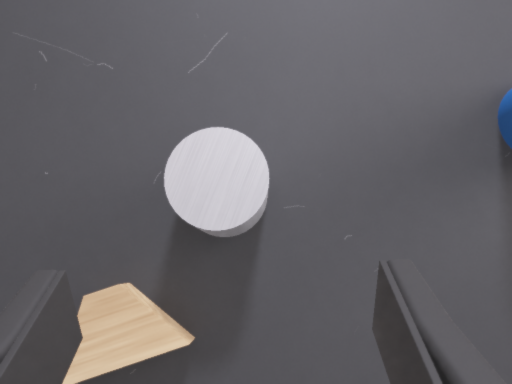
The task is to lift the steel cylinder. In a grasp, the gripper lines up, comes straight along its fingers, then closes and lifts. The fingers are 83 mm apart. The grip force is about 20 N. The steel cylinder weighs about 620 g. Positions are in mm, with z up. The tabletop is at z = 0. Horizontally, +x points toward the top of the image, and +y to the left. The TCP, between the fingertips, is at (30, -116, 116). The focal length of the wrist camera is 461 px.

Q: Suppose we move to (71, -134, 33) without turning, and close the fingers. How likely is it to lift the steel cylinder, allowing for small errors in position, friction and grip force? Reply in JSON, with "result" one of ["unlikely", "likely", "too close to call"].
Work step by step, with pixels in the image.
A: Open fingertips: (188, 200) and (365, 194)
Their height above the table: 33 mm
Way in: a finger hits the steel cylinder at (182, 217).
Answer: {"result": "unlikely"}
